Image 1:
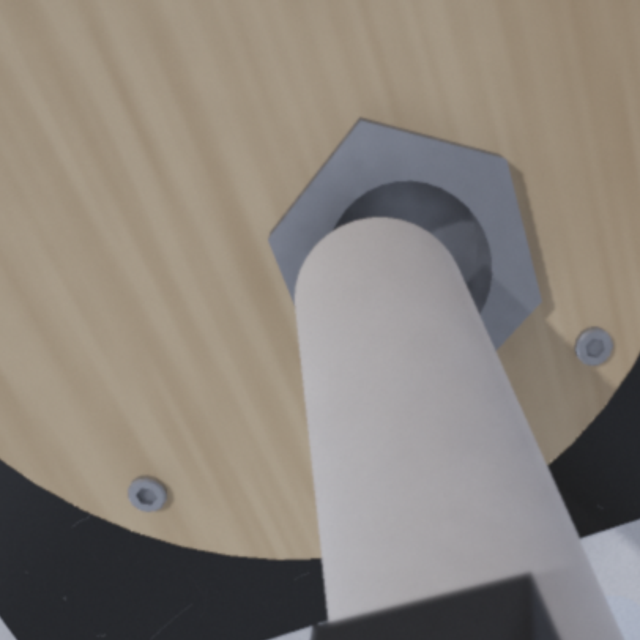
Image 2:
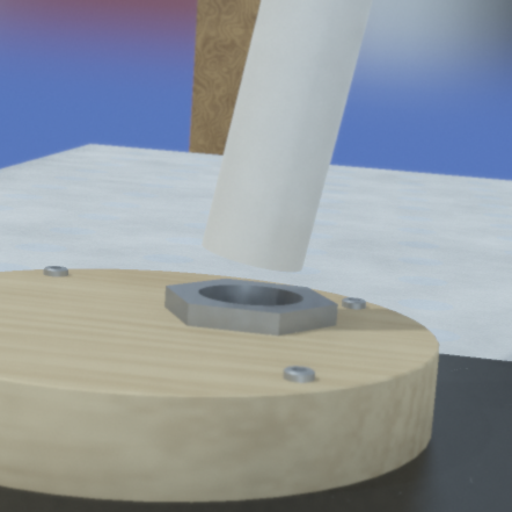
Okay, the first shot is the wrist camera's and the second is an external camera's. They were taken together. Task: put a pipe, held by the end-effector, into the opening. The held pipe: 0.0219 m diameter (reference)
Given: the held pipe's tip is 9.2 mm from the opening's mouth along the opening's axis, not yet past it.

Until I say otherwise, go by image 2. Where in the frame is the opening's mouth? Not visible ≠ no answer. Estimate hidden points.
(251, 294)
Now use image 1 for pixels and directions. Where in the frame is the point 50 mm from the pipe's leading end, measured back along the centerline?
(445, 540)
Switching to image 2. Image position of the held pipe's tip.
(252, 256)
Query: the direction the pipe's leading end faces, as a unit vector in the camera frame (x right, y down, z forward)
[-0.26, 0.95, 0.19]
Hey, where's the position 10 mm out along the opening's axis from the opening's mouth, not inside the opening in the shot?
(254, 249)
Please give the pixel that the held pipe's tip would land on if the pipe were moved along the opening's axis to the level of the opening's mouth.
(249, 298)
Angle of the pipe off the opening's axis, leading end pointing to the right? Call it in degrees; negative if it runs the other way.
-10
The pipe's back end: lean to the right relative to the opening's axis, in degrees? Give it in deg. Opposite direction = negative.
+10
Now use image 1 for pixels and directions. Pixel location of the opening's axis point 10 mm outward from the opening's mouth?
(415, 289)
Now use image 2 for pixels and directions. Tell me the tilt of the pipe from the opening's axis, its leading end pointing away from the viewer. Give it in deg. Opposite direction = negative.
+1
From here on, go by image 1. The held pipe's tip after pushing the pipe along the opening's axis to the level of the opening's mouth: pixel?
(378, 287)
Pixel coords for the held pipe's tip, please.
(381, 304)
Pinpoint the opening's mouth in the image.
(410, 271)
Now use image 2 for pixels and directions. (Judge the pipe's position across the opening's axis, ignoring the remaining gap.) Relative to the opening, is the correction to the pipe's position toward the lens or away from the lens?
Away from the lens
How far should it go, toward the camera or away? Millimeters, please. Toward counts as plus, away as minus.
-4.8 mm
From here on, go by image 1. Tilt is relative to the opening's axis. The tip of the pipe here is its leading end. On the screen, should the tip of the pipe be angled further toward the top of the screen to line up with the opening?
No
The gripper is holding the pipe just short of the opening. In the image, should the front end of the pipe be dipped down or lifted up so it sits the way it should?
down
